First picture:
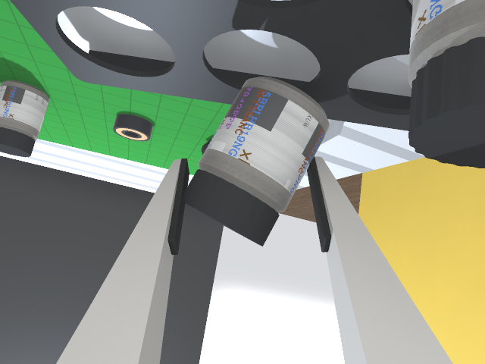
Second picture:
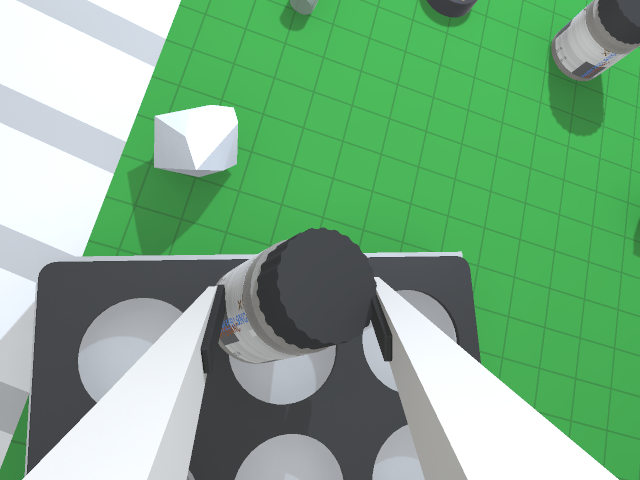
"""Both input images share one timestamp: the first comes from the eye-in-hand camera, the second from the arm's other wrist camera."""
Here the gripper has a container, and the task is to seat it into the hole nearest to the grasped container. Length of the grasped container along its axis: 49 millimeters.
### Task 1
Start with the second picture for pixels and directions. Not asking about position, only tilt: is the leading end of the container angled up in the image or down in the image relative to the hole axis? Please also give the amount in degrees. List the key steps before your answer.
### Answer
Leading end at [253, 314]
30 mm back along its center line: [295, 297]
If it were straight, that would be at [262, 306]
The difference has a component of 10.1 px up in the image
At about 3.4 px/mm, that's 10.1 / 3.4 = 3.0 mm
Its tail end leans asin(3.0 / 30) = 6° that way, so its leading end points down in the image
Answer: 6° down
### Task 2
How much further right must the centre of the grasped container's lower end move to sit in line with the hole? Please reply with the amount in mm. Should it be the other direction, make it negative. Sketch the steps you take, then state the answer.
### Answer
Leading end at [253, 314], hole at [284, 347]
Gap along the axis ≈ 5.3 mm
Pushed straight in, it lands at [251, 315]
Its miss has a component of 33.4 px left
Scale that way ≈ 2.8 px/mm
Offset = 33.4 / 2.8 = 11.9 mm
Answer: 11.9
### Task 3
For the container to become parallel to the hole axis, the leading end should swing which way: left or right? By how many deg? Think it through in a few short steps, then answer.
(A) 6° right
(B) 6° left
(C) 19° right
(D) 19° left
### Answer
Leading end at [253, 314]
30 mm back along its center line: [295, 297]
If it were straight, that would be at [262, 306]
The difference has a component of 33.3 px right
At about 3.37 px/mm, that's 33.3 / 3.37 = 9.9 mm
Its tail end leans asin(9.9 / 30) = 19° that way, so its leading end points left
Answer: C
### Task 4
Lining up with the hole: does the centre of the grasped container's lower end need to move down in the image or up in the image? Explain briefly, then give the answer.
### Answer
Leading end at [253, 314], hole at [284, 347]
Gap along the axis ≈ 5.3 mm
Pushed straight in, it lands at [251, 315]
Its miss has a component of 31.8 px up in the image
Scale that way ≈ 2.85 px/mm
Offset = 31.8 / 2.85 = 11.2 mm
Answer: Down
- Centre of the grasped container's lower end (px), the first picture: [288, 102]
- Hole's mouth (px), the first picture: [260, 67]
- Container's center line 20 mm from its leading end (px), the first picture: [261, 150]
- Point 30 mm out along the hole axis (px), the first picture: [246, 152]
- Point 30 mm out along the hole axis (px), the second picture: [299, 346]
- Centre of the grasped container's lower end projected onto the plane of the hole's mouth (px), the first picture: [290, 89]
